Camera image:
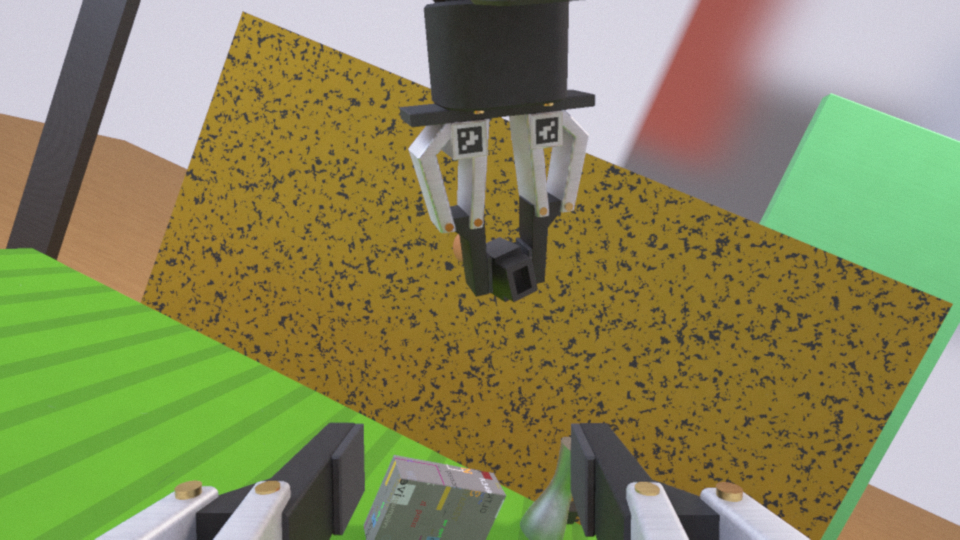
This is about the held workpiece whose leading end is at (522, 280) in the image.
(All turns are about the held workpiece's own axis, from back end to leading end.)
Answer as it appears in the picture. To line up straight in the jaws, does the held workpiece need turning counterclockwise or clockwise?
clockwise

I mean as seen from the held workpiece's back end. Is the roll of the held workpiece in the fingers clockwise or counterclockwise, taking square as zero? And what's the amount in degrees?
clockwise, 9°

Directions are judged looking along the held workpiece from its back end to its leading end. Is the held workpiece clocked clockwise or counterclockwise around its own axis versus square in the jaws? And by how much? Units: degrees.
clockwise, 9°

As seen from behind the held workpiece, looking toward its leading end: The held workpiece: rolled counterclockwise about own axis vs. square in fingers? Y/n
no
